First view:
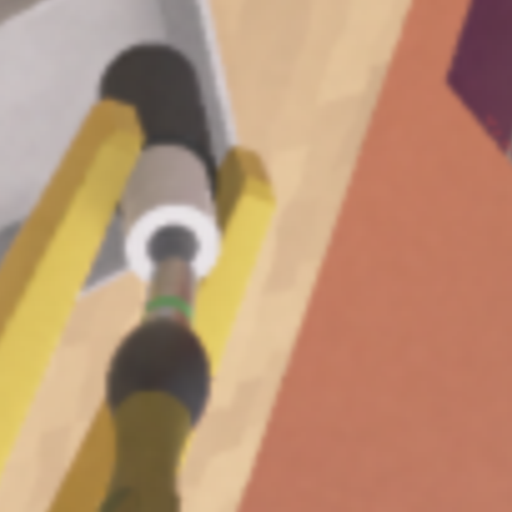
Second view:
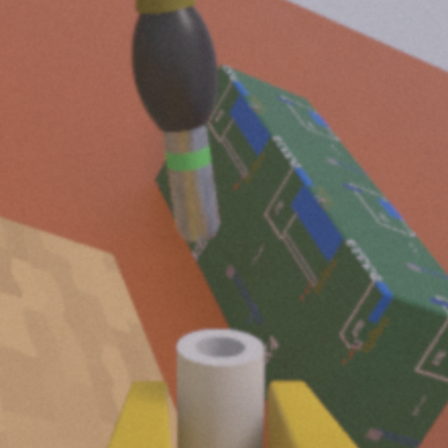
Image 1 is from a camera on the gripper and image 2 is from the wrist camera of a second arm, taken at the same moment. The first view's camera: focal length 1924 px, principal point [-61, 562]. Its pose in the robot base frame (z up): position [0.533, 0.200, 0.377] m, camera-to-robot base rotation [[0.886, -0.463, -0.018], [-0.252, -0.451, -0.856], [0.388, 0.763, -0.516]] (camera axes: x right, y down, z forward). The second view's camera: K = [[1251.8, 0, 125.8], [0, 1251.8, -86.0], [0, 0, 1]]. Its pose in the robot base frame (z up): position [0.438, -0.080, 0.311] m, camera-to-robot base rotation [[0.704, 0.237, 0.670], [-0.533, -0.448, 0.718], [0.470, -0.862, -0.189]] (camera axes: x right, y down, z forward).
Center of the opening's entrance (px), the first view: [172, 247]
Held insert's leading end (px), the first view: [174, 275]
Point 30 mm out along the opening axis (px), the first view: [193, 379]
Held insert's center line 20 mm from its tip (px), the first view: [161, 365]
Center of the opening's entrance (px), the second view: [220, 346]
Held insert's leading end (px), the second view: [199, 235]
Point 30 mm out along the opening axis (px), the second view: [220, 123]
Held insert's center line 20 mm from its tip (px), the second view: [178, 91]
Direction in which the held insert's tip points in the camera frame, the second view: [0.15, 0.98, 0.11]
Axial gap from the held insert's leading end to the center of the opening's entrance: 14.0 mm
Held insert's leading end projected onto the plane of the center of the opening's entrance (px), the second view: [199, 336]
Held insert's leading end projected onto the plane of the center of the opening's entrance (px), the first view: [165, 217]
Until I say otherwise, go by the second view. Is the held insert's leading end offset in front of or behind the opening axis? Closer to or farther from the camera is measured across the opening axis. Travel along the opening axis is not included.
Behind
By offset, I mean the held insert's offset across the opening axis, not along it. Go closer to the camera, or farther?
Closer.
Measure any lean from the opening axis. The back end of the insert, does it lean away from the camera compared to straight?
No
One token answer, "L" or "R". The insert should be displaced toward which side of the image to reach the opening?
R
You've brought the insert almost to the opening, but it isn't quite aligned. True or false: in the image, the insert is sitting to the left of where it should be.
True
